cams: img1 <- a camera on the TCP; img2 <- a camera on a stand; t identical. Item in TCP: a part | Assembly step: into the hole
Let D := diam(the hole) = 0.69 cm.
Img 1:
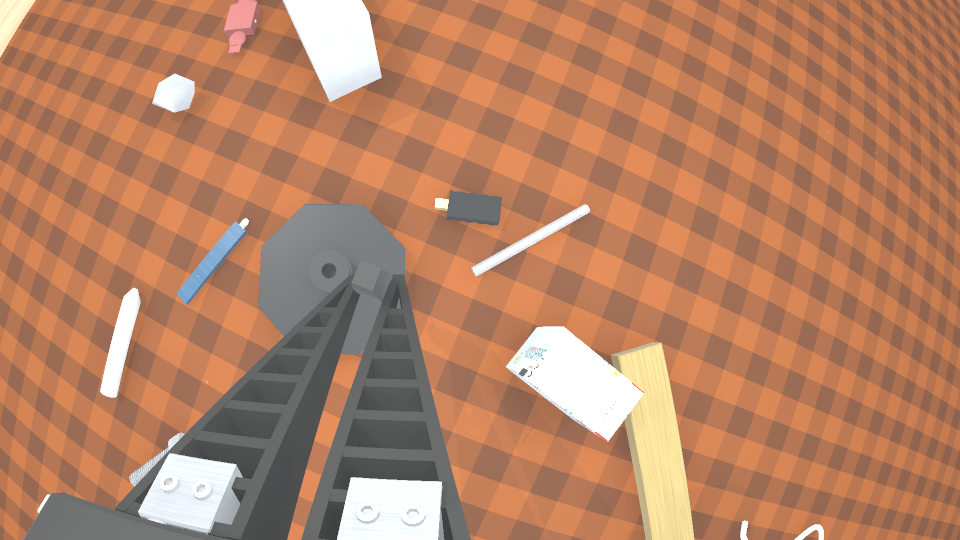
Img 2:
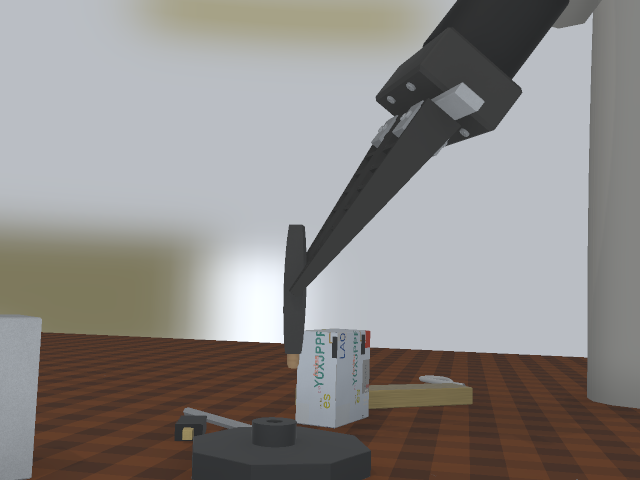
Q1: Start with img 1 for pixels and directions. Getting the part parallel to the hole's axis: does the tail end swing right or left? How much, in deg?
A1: 2 degrees left
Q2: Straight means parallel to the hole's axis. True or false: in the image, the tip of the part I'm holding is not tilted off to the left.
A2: False
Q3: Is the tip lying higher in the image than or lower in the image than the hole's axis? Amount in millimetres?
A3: 11.9 mm lower
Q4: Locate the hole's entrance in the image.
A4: (328, 270)
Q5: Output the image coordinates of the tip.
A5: (383, 293)
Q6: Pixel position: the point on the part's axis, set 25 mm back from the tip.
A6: (379, 288)
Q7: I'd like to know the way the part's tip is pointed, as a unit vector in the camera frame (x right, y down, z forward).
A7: [-0.12, 0.12, 0.98]
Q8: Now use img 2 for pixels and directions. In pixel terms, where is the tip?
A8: (292, 368)
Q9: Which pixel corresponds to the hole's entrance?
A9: (274, 421)
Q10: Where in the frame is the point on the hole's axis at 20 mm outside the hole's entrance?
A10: (276, 375)
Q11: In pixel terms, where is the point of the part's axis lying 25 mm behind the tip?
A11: (294, 316)
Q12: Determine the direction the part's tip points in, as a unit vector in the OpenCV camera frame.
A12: [-0.02, 0.99, -0.13]
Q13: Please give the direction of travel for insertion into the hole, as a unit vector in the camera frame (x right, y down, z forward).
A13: [-0.03, 1.00, -0.09]
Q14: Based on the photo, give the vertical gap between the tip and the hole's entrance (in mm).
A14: 20.2
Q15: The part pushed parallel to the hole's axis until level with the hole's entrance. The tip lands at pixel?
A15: (291, 410)
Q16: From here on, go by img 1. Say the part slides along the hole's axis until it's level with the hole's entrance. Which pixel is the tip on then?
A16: (388, 296)
